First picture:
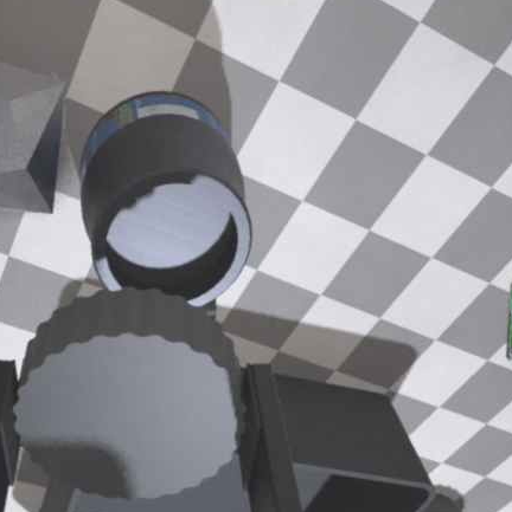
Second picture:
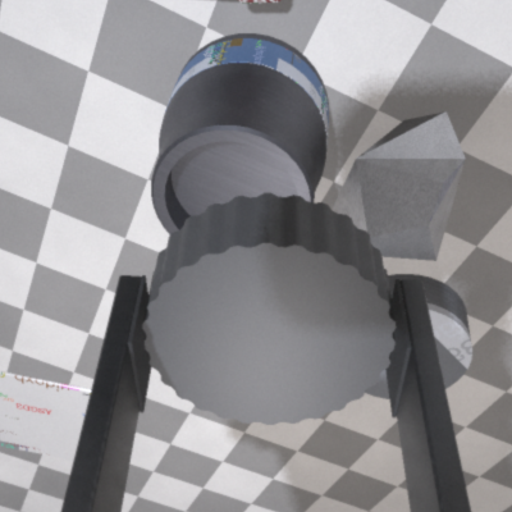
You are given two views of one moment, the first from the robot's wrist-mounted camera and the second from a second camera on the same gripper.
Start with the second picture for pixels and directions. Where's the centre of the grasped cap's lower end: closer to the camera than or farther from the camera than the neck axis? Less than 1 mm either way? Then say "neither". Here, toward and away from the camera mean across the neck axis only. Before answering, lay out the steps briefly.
The second picture: leading end at (269, 294), neck at (231, 202)
The first picture: leading end at (130, 379), neck at (171, 248)
Let g be the gap along the axis, d the offset away from the second picture's camera, and s the offset to the right in the second picture
s ≈ 12.9 mm
In the second picture it looks 17.2 mm out along the axis: 0.58 g + 0.82 d - 0.05 s = 17.2
In the first picture it looks 26.8 mm out along the axis: 0.5 g - 0.8 d - 0.33 s = 26.8
Solving: g = 45.5 mm, d = -10.4 mm
Answer: closer
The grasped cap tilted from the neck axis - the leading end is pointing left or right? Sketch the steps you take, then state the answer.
Leading end at (269, 294)
10 mm back along its center line: (268, 325)
If it were straight, that would be at (265, 325)
The difference has a component of 3.4 px right
At about 4.78 px/mm, that's 3.4 / 4.78 = 0.7 mm
Its rear end leans asin(0.7 / 10) = 4° that way, so its leading end points left
Answer: left
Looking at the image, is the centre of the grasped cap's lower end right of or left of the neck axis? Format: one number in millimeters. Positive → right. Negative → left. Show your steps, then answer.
Leading end at (269, 294), neck at (231, 202)
Gap along the axis ≈ 45.5 mm
Pushed straight on, it lands at (284, 178)
Its miss has a component of 48.4 px right
Scale that way ≈ 3.75 px/mm
Offset = 48.4 / 3.75 = 12.9 mm
Answer: 12.9
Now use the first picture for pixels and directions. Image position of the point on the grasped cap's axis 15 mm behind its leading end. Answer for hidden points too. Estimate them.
(129, 423)
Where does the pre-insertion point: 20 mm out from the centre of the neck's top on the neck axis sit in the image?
(180, 288)
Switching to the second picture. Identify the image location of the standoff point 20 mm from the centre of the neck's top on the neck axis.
(221, 248)
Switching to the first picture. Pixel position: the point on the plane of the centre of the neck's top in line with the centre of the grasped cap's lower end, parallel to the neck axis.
(120, 276)
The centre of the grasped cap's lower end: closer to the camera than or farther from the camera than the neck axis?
farther
